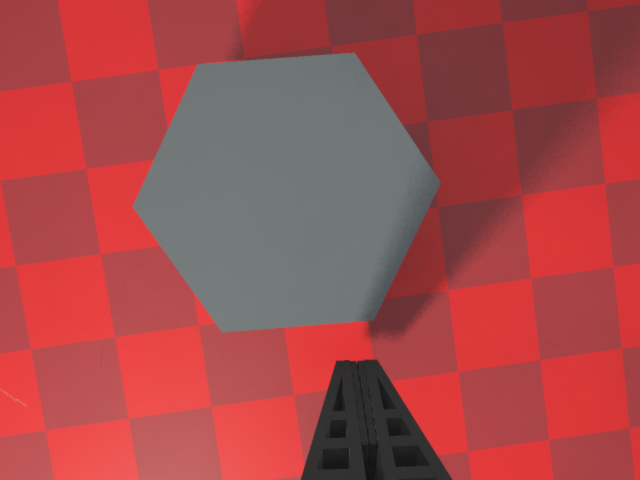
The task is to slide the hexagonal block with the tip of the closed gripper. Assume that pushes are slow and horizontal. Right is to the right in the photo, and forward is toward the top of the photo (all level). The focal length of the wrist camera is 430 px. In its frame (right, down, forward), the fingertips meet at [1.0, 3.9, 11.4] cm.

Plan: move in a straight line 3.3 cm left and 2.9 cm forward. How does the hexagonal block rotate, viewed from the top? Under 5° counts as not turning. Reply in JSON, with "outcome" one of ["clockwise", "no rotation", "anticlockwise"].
{"outcome": "clockwise"}

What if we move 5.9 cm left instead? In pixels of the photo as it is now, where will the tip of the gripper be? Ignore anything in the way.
[133, 386]

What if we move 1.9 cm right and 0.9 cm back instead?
[425, 418]
